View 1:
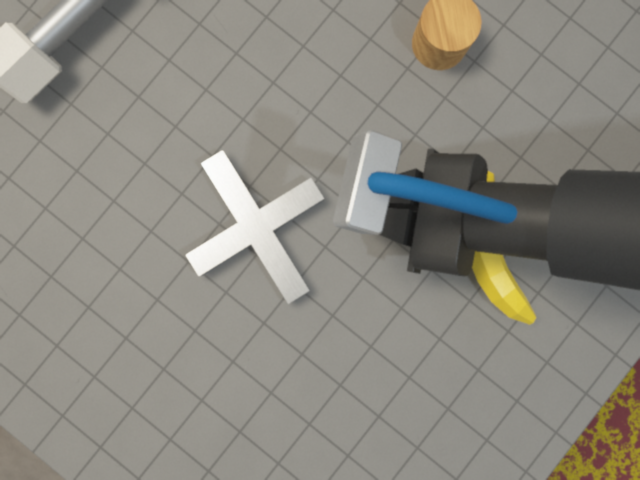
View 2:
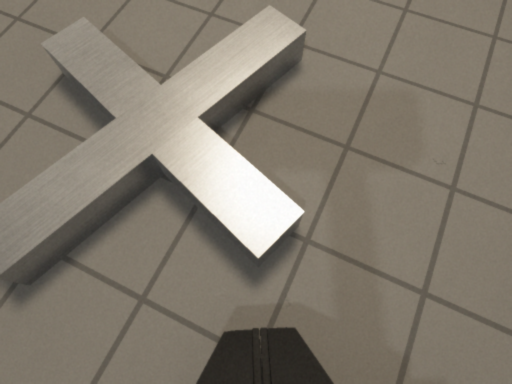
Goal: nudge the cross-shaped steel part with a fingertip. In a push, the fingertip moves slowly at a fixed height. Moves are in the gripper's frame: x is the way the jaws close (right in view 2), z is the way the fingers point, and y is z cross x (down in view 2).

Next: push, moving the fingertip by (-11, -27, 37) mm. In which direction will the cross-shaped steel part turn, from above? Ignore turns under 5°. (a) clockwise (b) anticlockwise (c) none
b

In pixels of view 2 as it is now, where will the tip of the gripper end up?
(220, 197)

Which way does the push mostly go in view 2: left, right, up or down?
up

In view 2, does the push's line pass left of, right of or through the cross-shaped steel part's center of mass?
Right of it
